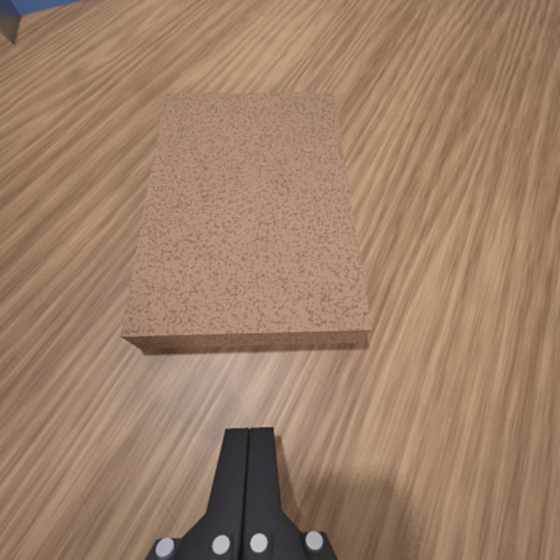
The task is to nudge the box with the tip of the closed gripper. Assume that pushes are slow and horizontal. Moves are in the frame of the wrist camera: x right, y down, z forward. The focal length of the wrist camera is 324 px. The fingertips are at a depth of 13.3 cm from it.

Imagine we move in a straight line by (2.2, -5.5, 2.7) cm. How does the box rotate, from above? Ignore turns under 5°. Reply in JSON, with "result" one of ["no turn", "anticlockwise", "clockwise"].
{"result": "anticlockwise"}
